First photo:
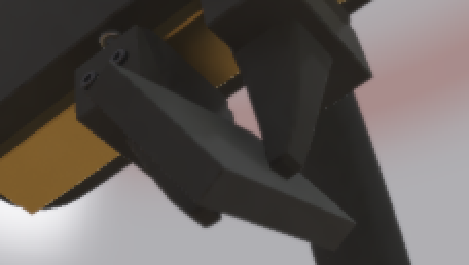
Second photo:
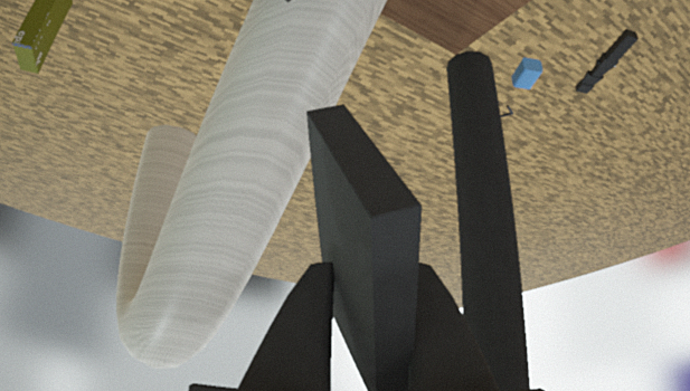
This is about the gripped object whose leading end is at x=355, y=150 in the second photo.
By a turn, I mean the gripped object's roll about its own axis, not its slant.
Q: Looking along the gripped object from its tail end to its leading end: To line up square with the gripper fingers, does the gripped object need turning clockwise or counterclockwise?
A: Counterclockwise
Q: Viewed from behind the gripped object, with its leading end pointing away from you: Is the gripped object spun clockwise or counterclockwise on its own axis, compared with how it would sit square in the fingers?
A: Clockwise
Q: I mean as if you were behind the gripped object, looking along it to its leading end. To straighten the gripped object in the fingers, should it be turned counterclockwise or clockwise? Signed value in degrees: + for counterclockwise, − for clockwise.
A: 23
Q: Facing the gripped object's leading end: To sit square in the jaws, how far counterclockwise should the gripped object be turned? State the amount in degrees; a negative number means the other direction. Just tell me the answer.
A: -23
